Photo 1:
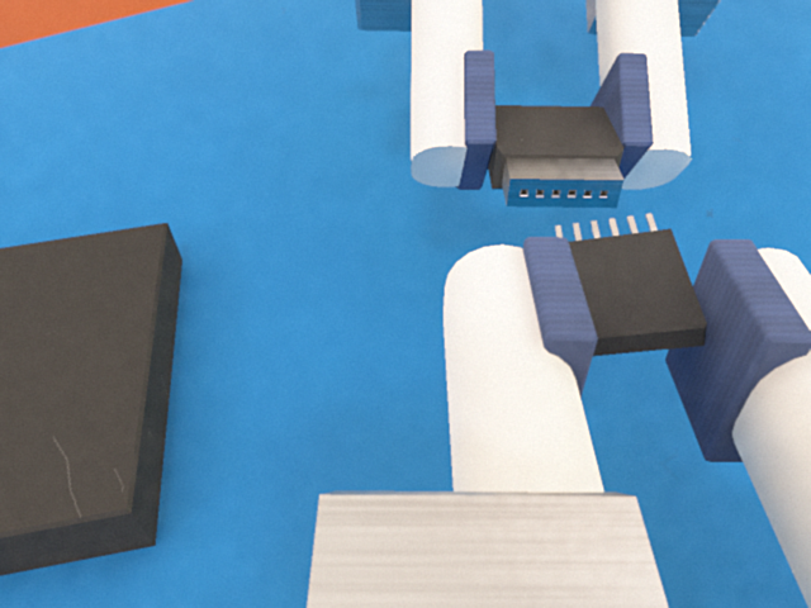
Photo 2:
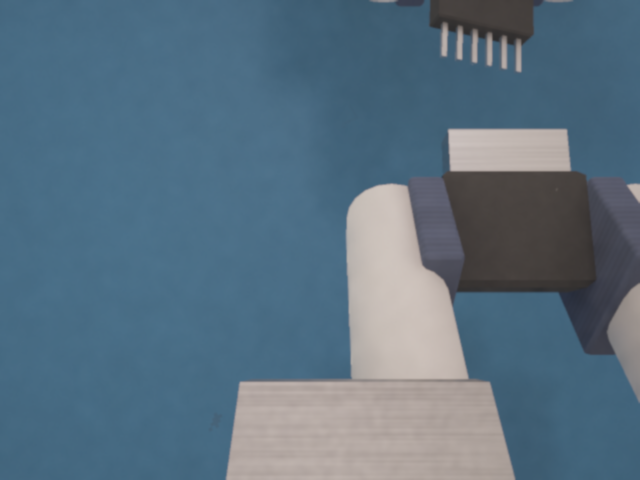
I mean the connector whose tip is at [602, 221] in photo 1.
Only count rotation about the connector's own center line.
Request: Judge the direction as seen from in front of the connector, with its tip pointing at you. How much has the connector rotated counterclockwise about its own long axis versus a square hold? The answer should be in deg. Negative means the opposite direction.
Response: -13
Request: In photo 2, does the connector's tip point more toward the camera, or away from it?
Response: Toward
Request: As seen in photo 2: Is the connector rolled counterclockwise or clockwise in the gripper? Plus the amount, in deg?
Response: Clockwise, 13°
